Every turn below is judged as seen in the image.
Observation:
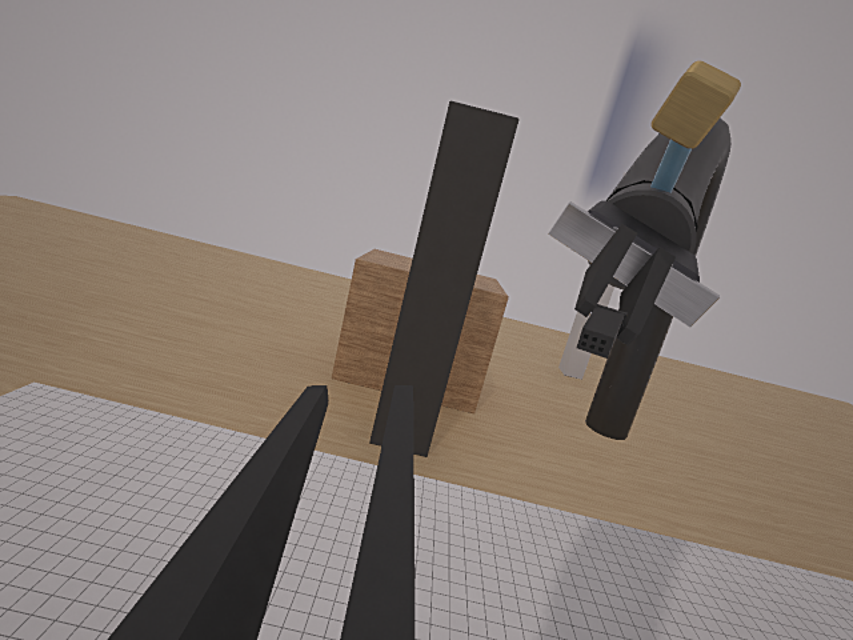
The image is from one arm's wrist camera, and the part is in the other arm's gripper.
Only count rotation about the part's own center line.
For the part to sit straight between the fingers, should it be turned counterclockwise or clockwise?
clockwise
